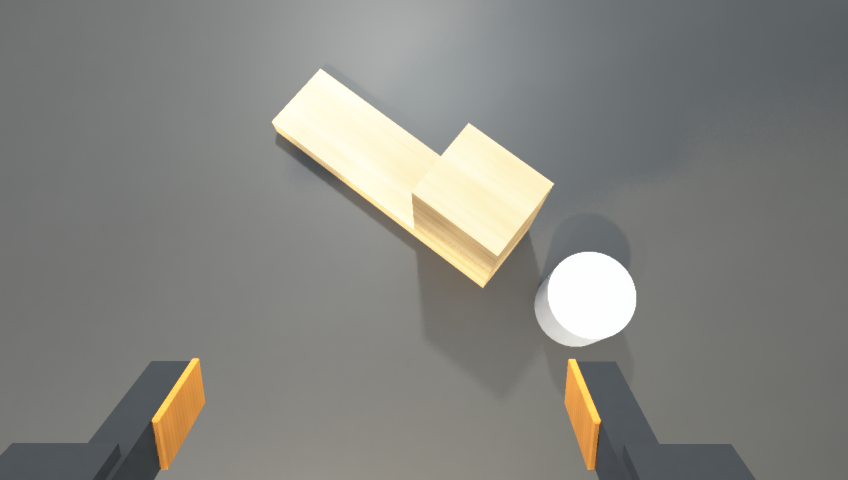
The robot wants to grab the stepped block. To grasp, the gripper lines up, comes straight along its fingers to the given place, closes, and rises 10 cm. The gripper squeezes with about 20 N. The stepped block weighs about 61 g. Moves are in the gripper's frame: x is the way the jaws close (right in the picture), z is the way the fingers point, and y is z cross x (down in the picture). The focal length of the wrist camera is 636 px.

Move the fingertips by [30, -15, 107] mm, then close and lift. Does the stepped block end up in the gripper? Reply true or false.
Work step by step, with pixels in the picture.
Open fingertips: [369, 191] and [590, 191]
Their height above the table: 42 mm
Way in: clear.
The fingers overlap it by 26 mm from their tips.
Width at the pads: 49 mm
Once gripped, the pads press on it head-on.
Weight: about 61 g
Center of mass: [444, 194]
The pads can hold that.
Answer: true
